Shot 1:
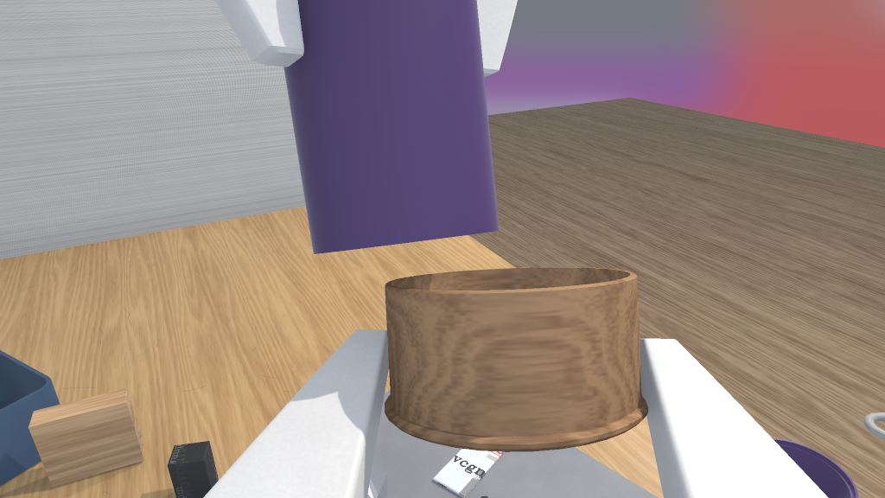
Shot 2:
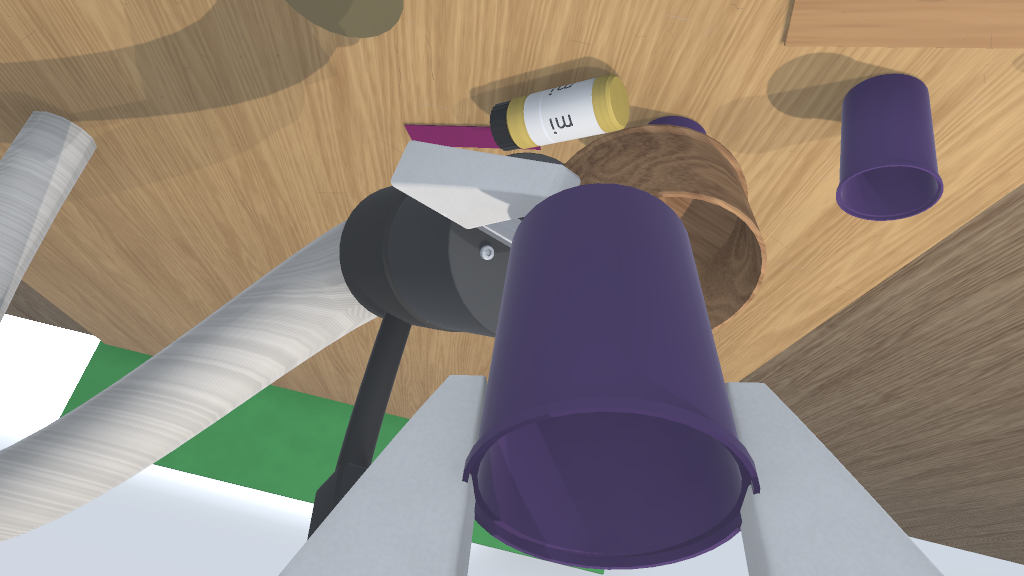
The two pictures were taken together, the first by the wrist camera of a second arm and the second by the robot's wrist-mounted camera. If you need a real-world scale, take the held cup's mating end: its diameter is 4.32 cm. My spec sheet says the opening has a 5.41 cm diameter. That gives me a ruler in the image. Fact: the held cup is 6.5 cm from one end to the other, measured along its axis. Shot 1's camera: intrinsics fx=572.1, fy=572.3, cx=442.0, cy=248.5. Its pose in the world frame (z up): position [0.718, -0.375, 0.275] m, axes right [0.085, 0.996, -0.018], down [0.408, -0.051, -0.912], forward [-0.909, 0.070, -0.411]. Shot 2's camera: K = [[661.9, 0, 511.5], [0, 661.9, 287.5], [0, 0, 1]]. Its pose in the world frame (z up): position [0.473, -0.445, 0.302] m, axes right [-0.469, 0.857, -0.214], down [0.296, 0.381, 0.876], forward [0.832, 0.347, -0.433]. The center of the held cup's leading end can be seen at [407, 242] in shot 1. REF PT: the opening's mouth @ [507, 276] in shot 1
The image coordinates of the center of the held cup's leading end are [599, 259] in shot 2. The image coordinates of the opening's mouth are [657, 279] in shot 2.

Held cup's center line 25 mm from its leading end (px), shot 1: [393, 135]
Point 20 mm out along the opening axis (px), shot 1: [503, 190]
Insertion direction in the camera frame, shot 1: [0.05, 1.00, 0.03]
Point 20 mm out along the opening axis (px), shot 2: [668, 335]
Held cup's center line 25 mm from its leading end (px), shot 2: [601, 332]
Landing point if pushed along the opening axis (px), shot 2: [596, 235]
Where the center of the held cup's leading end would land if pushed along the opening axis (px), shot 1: [409, 281]
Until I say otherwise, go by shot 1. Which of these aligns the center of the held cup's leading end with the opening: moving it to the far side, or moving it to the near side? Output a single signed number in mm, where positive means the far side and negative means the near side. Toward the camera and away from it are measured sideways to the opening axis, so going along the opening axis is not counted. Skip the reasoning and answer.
-1.5
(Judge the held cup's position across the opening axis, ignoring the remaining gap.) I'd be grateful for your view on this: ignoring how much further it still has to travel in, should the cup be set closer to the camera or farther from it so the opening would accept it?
closer
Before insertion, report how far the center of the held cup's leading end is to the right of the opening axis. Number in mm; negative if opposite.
-22.9
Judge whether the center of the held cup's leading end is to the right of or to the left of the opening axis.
Left
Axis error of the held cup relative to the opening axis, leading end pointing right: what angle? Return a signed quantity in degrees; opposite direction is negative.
4
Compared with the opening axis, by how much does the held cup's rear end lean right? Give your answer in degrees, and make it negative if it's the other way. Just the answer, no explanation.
-4
